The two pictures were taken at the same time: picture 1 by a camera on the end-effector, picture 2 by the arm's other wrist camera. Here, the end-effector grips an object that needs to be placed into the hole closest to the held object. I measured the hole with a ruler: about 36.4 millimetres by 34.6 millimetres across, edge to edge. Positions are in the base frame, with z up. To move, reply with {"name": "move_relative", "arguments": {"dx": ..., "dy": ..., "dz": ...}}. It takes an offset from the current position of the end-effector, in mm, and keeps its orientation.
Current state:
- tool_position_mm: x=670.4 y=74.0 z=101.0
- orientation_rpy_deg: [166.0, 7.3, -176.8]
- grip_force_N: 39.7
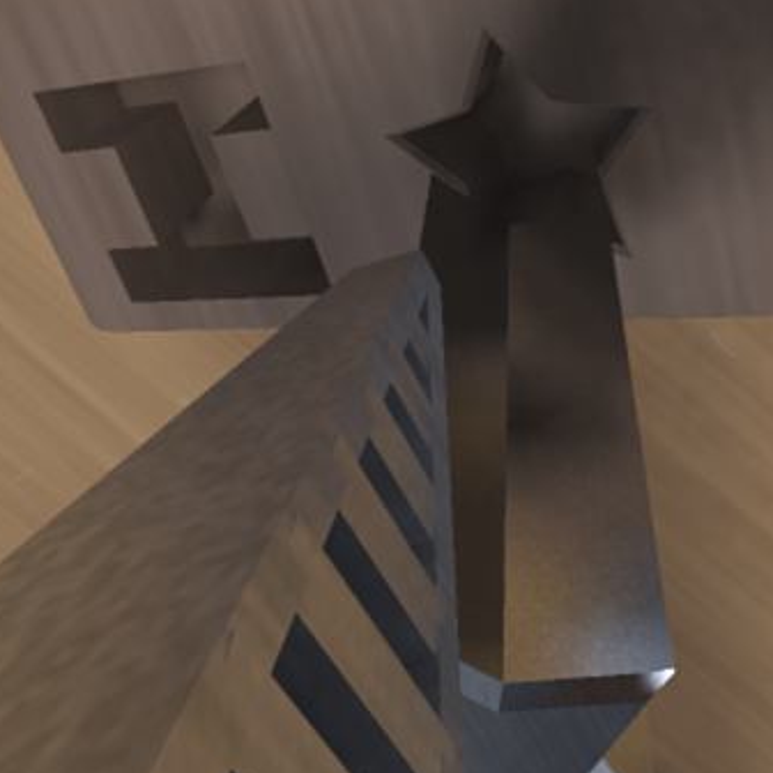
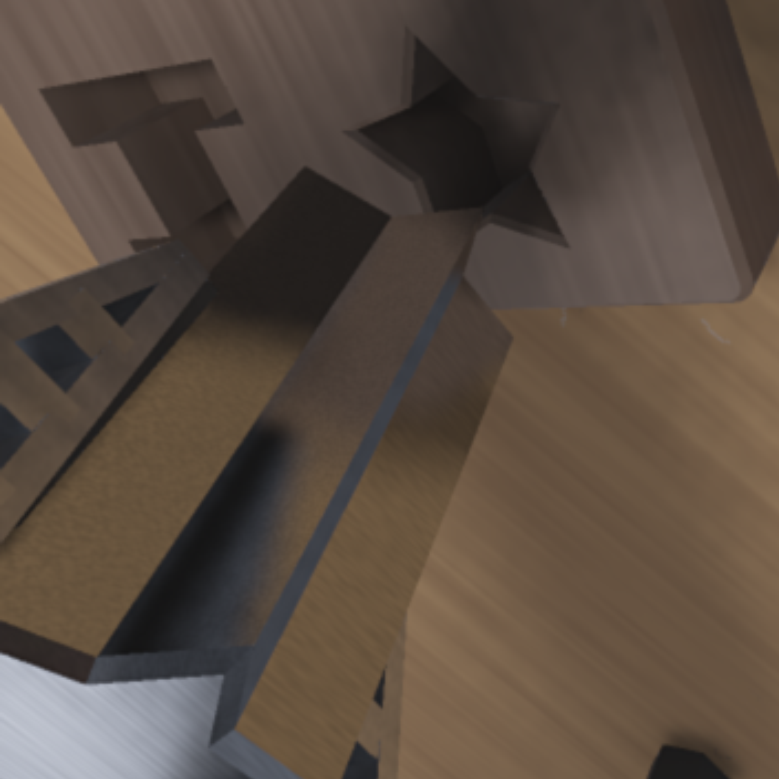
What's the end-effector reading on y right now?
74.0
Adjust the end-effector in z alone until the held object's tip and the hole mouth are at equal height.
{"name": "move_relative", "arguments": {"dx": 0.0, "dy": 0.0, "dz": -17.5}}
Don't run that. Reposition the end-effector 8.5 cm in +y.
{"name": "move_relative", "arguments": {"dx": 0.0, "dy": 85.0, "dz": 0.0}}
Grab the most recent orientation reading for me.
[166.0, 7.3, -176.8]
